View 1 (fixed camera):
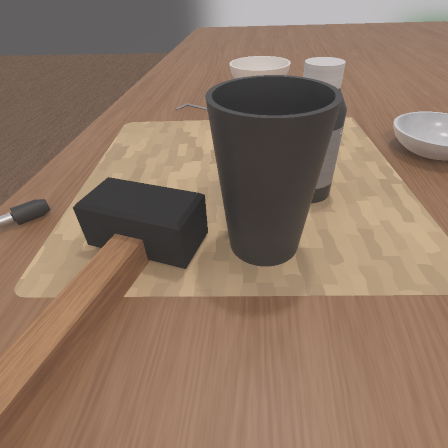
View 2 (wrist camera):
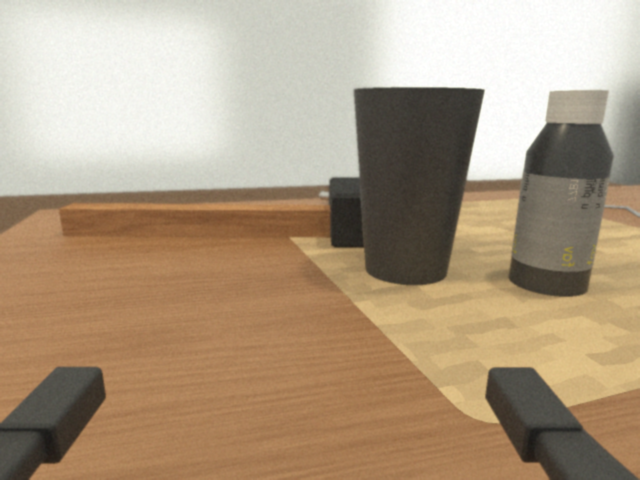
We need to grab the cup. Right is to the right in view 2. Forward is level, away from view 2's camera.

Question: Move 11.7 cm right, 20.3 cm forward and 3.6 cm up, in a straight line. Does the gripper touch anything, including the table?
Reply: Yes.
